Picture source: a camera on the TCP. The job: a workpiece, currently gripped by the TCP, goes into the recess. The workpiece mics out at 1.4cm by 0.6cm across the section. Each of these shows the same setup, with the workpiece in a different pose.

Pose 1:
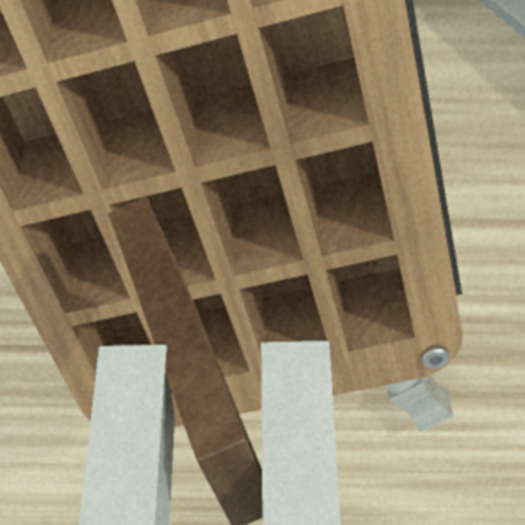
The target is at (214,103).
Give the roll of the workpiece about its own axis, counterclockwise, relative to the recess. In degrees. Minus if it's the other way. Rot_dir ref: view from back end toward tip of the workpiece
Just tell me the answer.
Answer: 2.4
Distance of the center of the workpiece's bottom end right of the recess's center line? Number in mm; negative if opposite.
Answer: -10
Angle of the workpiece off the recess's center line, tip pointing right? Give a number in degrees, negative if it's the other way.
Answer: -14.0
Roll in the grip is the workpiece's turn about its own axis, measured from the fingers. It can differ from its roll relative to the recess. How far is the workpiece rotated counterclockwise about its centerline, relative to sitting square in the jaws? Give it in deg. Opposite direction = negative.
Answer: 15.8
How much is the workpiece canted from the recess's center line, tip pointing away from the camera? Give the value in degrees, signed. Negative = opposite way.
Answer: 5.1
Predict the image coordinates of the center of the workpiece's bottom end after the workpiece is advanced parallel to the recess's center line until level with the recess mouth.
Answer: (146,174)

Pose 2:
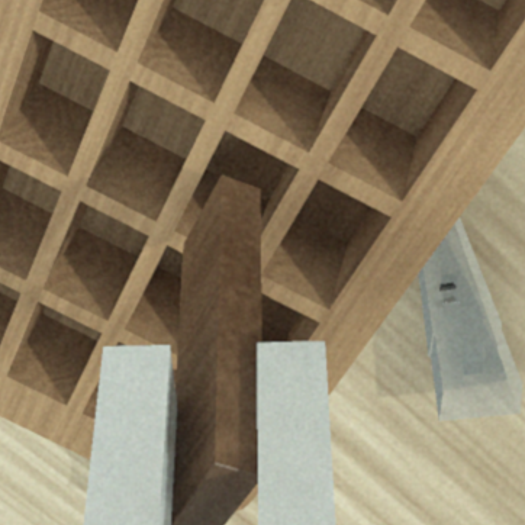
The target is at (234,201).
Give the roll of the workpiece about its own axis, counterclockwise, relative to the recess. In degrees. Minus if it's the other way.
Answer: -1.2
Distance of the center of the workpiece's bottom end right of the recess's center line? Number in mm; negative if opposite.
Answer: -1
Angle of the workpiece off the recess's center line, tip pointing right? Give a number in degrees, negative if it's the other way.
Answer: -14.0
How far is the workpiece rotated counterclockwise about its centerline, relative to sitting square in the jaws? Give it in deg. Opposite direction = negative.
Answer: -26.9
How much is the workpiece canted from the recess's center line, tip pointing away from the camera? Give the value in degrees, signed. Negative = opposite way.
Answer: -2.4
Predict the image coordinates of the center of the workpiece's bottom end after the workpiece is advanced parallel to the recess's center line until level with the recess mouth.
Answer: (231,191)

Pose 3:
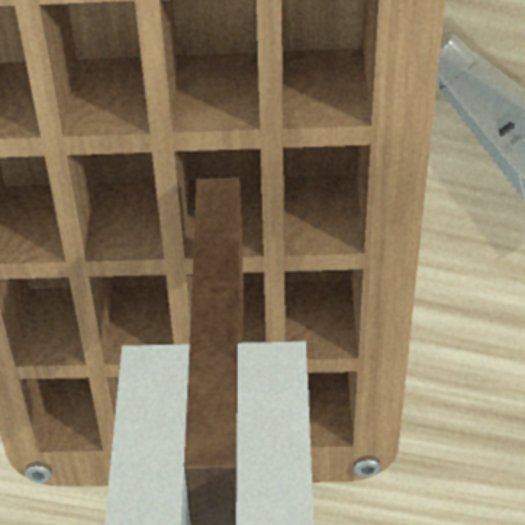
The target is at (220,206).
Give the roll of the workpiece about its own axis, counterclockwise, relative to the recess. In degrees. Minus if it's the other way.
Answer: 0.0
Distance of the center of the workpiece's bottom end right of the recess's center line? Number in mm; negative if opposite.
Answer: 0
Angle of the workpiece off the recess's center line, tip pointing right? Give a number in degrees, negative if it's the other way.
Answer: 0.0
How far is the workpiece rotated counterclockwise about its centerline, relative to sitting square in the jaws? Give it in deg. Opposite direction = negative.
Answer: 0.0
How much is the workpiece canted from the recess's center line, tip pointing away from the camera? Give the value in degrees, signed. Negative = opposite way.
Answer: 0.0
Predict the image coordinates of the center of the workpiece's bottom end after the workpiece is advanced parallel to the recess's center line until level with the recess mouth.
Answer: (220,206)
